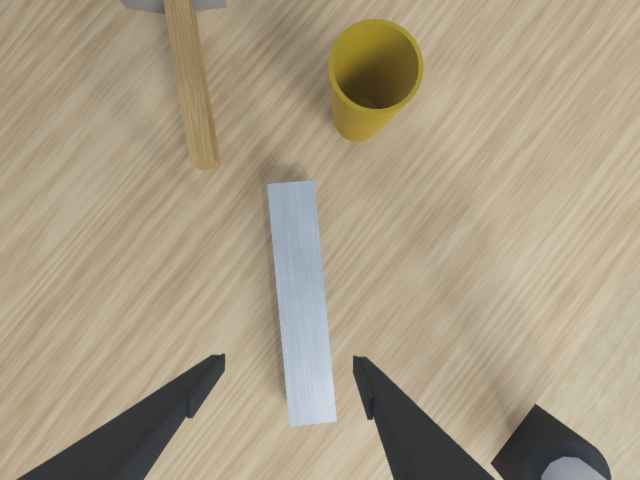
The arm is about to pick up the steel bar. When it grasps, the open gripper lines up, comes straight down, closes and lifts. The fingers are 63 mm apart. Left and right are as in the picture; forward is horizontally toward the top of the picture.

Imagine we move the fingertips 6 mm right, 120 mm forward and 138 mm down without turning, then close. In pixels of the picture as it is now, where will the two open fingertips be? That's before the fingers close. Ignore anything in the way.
[274, 179] and [339, 181]

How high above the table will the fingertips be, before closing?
9 mm

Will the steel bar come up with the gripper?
No

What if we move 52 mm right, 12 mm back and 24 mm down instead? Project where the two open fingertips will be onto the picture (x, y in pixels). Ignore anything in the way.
[328, 365] and [435, 366]

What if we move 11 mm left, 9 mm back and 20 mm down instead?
[215, 363] and [328, 364]
